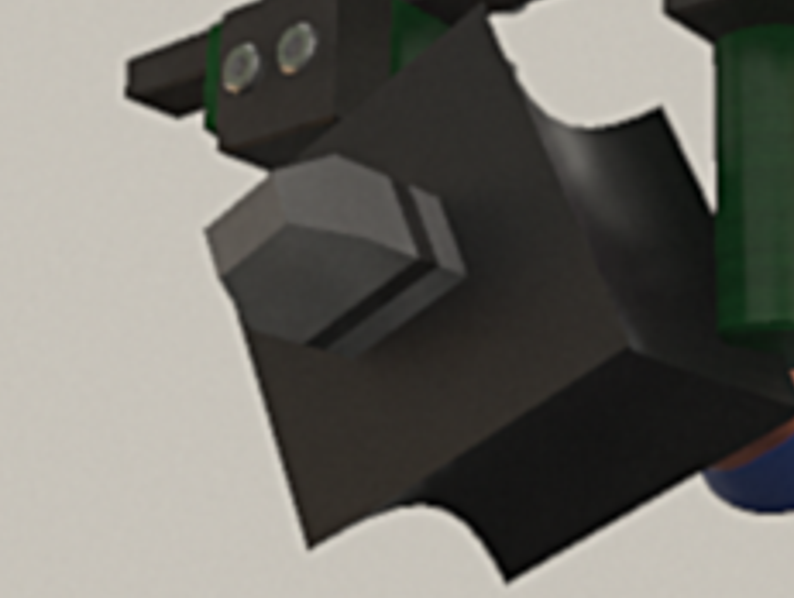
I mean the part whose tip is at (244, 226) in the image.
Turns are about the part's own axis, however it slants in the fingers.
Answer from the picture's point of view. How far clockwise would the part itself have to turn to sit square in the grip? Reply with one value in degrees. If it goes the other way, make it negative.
23.8
